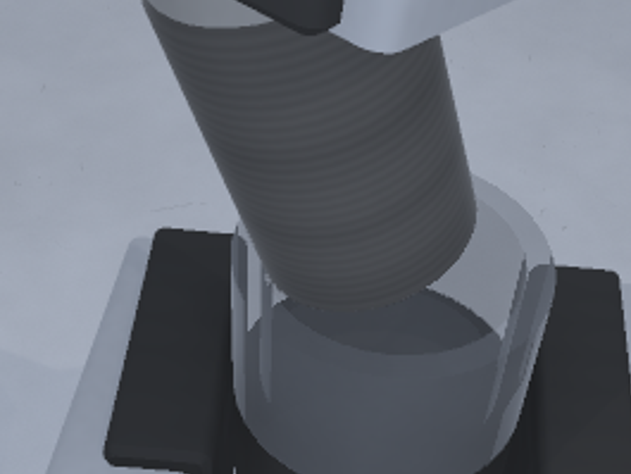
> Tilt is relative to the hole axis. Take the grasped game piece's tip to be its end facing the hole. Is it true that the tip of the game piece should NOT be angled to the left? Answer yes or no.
no
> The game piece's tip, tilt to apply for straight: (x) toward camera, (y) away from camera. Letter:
x
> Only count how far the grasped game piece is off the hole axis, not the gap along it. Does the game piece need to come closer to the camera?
No.
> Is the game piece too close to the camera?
Yes.
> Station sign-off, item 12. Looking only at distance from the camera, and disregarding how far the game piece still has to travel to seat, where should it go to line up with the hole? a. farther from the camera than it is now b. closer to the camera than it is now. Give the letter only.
a
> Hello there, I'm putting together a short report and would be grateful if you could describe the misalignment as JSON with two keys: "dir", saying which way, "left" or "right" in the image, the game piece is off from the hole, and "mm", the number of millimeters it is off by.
{"dir": "left", "mm": 1.7}
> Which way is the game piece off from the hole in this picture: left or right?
left
